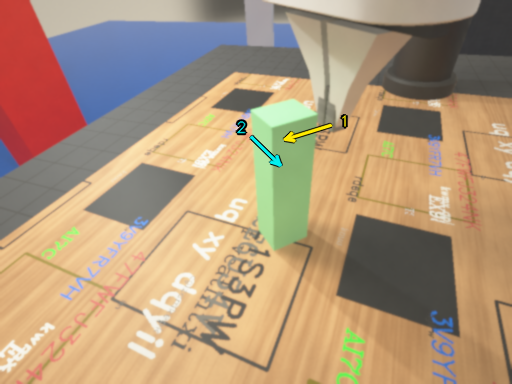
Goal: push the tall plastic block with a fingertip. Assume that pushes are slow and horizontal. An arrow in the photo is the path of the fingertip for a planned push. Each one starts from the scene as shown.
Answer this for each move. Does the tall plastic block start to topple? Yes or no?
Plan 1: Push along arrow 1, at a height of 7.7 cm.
Yes
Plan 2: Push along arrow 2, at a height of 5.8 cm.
Yes
